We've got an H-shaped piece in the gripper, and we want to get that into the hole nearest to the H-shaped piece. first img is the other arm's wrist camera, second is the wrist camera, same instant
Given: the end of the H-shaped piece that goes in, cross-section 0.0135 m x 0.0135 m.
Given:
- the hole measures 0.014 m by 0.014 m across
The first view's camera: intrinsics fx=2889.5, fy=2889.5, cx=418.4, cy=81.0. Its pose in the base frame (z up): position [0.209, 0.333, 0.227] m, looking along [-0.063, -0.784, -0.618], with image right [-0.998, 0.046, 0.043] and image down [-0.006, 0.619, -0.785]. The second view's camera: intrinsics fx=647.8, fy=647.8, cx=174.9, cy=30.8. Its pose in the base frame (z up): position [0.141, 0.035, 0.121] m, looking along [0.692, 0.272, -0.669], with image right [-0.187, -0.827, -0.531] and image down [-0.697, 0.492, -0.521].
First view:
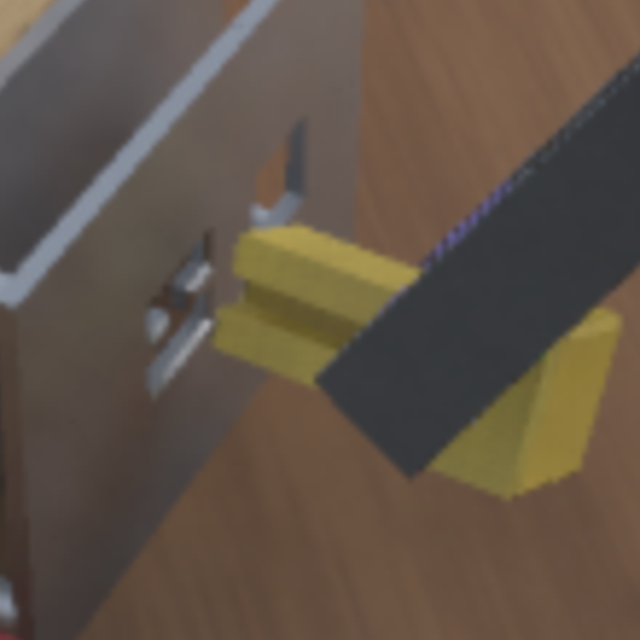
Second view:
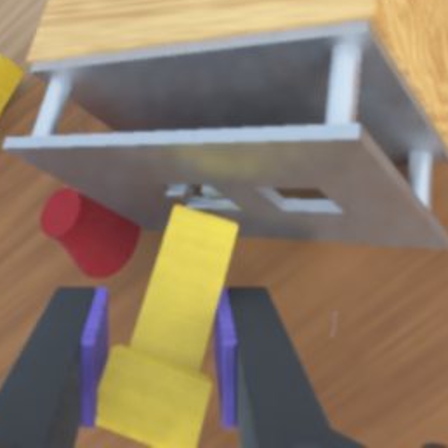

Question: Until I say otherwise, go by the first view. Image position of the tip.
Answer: (251, 282)
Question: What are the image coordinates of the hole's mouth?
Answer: (181, 313)
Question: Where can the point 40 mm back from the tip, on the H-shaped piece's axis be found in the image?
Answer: (562, 404)
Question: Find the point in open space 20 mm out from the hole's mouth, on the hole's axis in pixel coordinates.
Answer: (339, 369)
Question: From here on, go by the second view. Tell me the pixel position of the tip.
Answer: (206, 220)
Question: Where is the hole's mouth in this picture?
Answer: (196, 197)
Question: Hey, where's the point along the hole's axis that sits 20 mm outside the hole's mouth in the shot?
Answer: (177, 290)
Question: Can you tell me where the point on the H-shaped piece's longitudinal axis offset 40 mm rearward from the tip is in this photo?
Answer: (144, 431)
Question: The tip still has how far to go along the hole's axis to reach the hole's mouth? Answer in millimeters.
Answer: 6 mm
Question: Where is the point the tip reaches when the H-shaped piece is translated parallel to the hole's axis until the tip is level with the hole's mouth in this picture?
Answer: (211, 193)
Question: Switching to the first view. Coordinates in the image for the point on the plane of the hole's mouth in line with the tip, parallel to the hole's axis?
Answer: (204, 266)
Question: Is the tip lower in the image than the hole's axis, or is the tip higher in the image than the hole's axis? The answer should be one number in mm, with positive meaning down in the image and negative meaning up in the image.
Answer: -6
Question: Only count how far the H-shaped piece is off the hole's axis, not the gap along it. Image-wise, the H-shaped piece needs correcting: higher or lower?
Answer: Lower
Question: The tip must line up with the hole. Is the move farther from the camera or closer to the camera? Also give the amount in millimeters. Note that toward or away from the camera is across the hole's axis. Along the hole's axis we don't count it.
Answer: closer, 2 mm
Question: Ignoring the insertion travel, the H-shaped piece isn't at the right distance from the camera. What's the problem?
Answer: It's too far from the camera.
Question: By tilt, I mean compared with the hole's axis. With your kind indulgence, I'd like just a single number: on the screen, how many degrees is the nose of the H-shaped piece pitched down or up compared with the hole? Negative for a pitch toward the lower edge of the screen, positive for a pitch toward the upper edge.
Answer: +2°
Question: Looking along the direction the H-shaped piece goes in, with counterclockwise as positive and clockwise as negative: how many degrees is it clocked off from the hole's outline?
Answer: -32°
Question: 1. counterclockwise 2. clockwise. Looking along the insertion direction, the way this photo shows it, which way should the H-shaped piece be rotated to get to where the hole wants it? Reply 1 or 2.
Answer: 1
